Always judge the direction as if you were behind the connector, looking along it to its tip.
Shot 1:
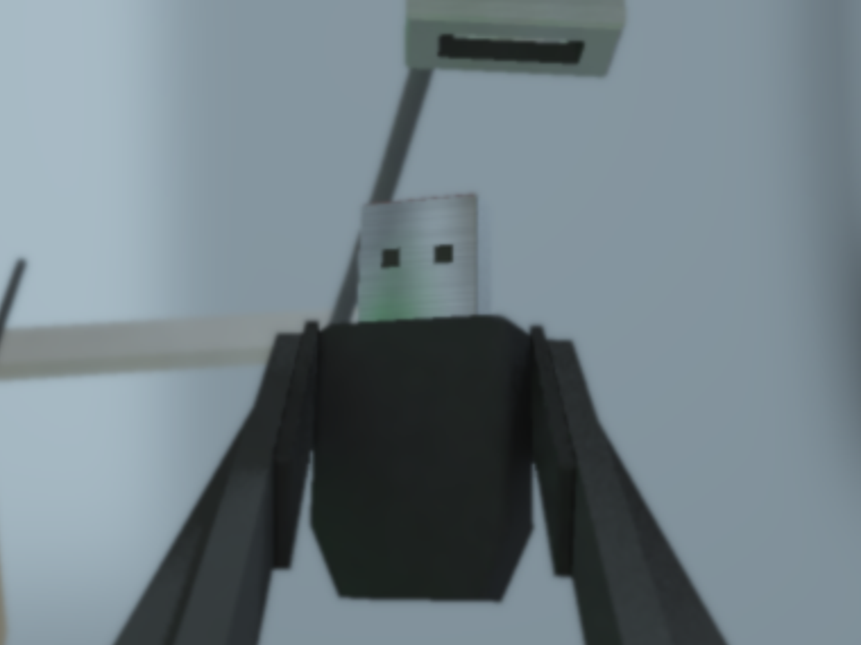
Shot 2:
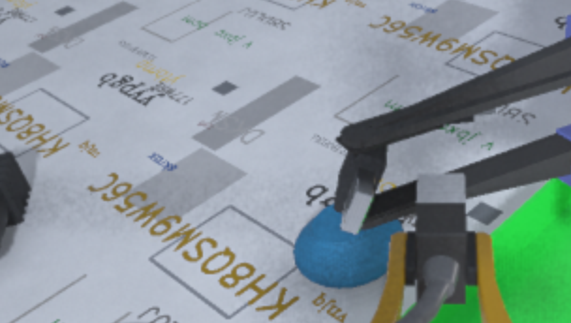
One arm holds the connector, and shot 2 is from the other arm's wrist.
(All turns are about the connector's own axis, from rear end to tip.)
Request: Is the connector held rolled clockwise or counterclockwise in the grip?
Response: counterclockwise
